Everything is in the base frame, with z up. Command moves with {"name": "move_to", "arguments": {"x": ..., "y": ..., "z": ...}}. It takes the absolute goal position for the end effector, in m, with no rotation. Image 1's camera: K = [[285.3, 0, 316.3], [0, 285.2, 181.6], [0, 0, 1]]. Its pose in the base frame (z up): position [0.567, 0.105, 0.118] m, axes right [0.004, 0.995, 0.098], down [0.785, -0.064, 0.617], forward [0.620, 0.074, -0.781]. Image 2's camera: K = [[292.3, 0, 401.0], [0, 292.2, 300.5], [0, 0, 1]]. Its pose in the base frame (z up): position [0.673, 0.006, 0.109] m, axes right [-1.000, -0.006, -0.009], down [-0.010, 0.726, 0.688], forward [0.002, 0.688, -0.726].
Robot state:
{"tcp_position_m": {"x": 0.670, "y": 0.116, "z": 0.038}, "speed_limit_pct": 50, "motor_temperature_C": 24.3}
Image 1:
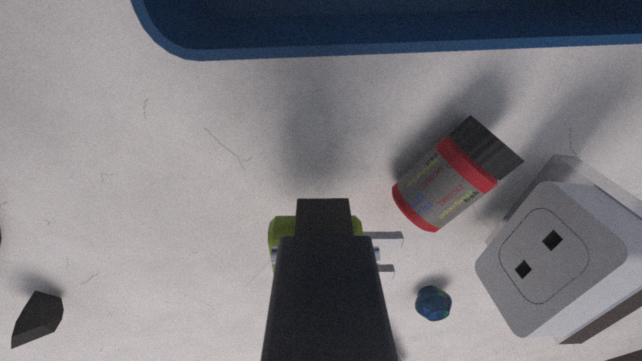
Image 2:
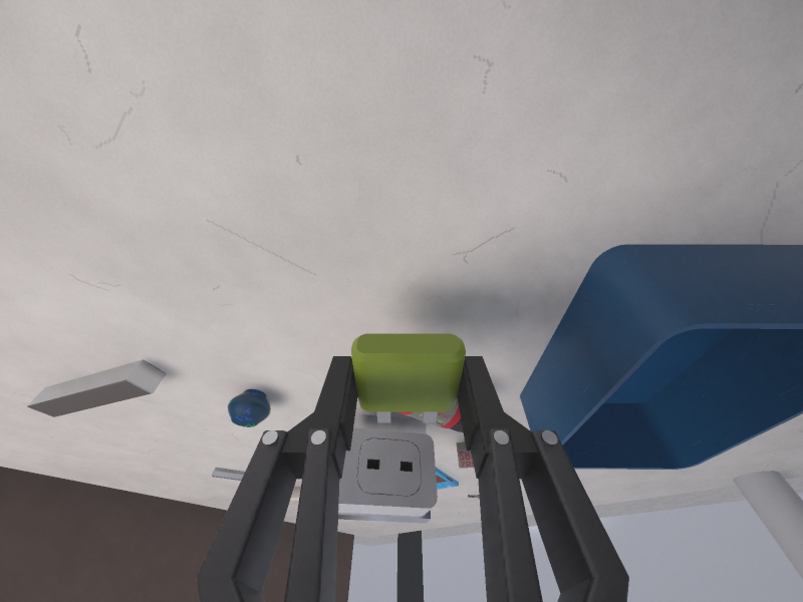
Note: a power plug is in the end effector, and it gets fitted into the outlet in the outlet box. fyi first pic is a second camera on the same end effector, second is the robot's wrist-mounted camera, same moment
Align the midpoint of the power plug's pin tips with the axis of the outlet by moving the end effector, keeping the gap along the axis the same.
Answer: {"name": "move_to", "arguments": {"x": 0.668, "y": 0.116, "z": 0.037}}

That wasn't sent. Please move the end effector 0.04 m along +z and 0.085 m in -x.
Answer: {"name": "move_to", "arguments": {"x": 0.585, "y": 0.116, "z": 0.078}}
